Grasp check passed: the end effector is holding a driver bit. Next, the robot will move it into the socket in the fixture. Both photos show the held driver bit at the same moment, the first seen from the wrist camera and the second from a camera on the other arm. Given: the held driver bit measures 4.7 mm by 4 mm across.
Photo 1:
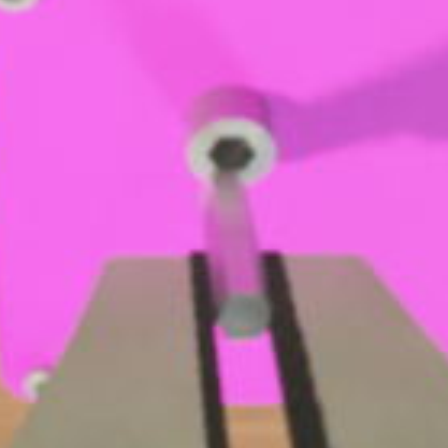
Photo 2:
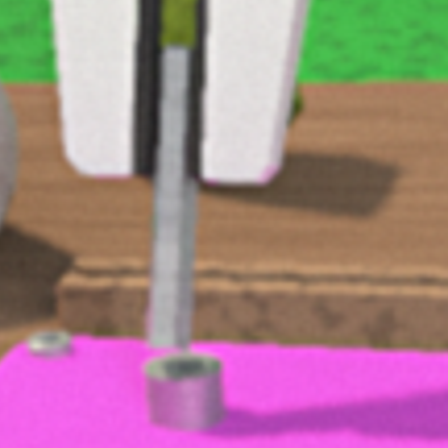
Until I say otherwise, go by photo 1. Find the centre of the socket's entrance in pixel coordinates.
[231, 154]

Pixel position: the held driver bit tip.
[223, 191]

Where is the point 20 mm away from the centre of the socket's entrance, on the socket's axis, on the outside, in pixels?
[240, 299]

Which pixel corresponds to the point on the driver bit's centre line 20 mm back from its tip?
[236, 267]

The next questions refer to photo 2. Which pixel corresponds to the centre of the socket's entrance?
[183, 365]

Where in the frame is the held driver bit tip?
[168, 350]

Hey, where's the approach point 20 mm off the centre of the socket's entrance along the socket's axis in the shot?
[170, 180]

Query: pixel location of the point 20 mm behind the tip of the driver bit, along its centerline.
[177, 154]

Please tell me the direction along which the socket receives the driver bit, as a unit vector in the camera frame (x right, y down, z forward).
[0.03, 0.88, 0.47]

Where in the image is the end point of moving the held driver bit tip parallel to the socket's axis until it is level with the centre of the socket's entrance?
[169, 374]

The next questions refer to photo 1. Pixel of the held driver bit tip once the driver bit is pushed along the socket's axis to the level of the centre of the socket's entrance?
[222, 174]

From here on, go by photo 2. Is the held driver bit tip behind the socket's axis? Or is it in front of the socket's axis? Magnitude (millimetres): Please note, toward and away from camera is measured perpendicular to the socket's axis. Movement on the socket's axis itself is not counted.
2 mm in front

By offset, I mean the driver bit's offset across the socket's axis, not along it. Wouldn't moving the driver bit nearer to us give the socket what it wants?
No

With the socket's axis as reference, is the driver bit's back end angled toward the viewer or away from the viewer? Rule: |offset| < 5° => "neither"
Away

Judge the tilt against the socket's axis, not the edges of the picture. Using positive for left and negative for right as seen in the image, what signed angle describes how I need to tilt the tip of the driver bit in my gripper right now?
-6.6°

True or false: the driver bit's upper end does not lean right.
false

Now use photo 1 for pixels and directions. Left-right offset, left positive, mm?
1 mm

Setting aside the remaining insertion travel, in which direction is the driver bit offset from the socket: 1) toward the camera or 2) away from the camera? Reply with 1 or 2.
2
